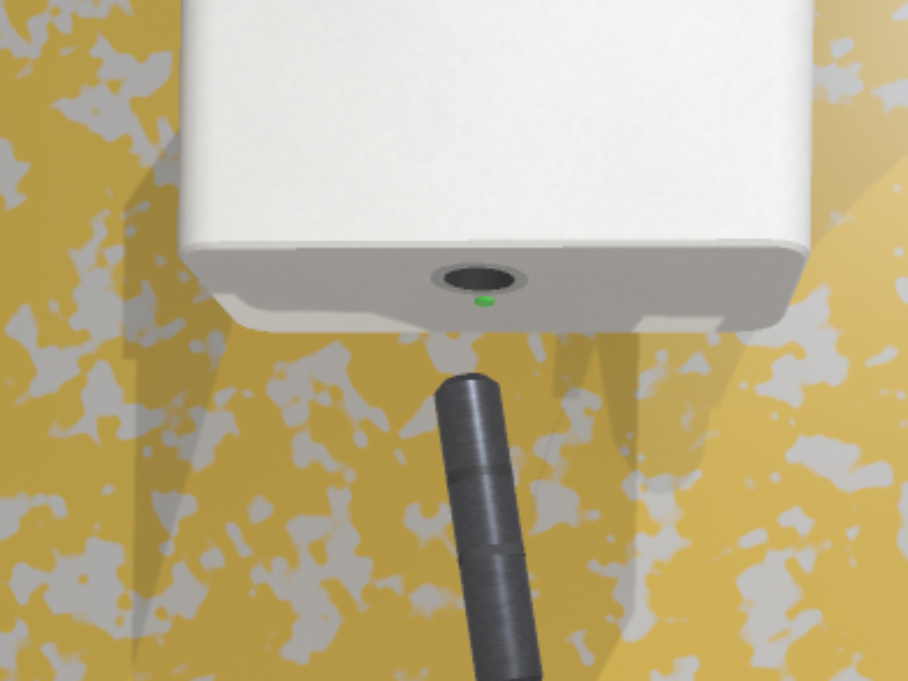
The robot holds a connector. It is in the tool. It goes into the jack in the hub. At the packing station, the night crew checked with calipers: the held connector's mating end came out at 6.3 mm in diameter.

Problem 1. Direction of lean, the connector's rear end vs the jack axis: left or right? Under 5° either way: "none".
right

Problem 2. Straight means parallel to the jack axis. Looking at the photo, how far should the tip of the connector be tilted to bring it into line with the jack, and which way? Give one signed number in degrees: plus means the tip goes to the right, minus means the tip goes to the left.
9°

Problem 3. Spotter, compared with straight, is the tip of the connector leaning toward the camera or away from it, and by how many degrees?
Away from the camera, 4°

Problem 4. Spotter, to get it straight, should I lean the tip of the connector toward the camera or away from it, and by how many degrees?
Toward the camera, 4°
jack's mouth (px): (479, 279)
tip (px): (465, 381)
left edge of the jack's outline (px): (443, 278)
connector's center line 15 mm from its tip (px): (488, 535)
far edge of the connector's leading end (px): (465, 388)
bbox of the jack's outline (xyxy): [443, 267, 514, 290]
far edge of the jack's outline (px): (478, 290)

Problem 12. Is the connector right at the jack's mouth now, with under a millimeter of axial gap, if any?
no
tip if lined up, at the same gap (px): (477, 382)
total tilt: 10°
